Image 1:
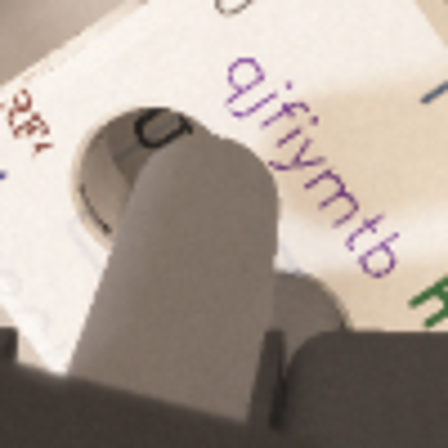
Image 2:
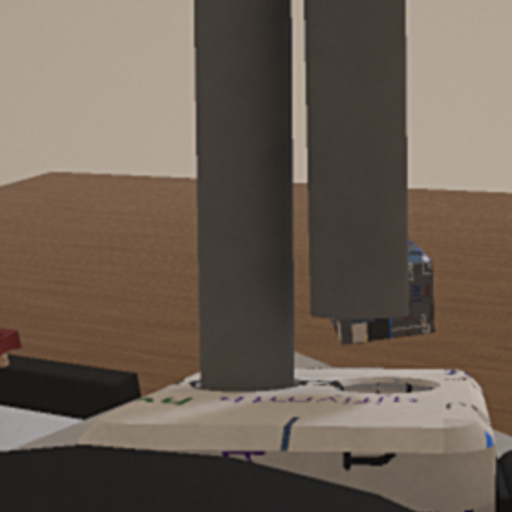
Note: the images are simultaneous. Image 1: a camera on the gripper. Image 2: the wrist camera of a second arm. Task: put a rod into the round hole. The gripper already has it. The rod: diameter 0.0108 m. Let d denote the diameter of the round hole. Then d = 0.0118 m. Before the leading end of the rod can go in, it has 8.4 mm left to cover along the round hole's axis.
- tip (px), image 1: [205, 206]
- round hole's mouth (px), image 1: [153, 183]
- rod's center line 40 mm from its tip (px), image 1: [167, 386]
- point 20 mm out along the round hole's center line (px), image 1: [123, 252]
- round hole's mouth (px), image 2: [384, 384]
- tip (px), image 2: [359, 314]
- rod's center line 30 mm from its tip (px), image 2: [355, 33]
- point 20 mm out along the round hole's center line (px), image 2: [384, 210]
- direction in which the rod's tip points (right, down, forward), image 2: [0.01, 0.99, 0.10]
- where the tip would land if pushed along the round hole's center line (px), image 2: [359, 389]
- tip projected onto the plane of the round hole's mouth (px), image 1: [214, 179]
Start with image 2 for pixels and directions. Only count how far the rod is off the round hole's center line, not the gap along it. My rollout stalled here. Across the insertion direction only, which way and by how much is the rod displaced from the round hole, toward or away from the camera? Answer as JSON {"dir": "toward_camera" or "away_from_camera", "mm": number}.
{"dir": "toward_camera", "mm": 3.8}
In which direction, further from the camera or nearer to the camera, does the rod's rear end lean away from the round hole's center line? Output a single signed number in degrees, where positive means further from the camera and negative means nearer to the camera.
-1
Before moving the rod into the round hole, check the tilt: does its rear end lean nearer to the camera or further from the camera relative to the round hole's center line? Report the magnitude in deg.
nearer, 1°
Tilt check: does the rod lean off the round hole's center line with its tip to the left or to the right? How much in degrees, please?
right, 1°
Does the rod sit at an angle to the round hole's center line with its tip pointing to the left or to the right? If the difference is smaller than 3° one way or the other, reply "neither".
neither
